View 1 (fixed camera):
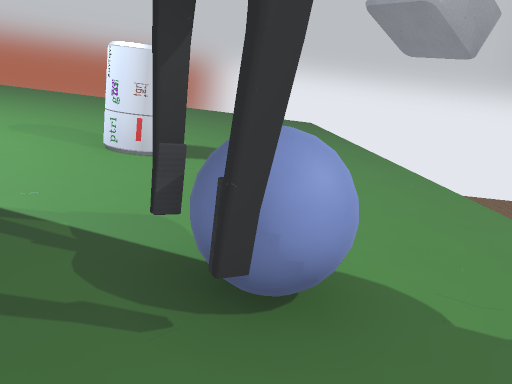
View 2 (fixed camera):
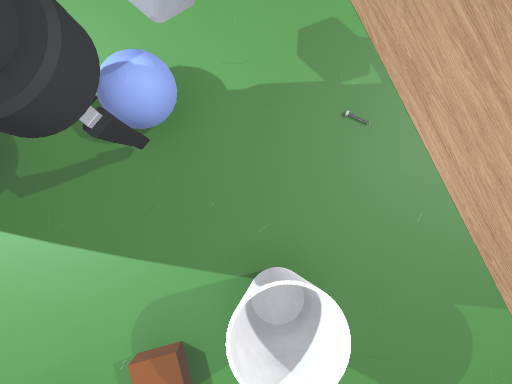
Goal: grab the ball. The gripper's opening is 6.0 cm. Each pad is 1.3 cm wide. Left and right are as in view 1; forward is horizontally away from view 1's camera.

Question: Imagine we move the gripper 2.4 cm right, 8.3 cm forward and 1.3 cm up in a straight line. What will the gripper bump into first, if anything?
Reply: The ball
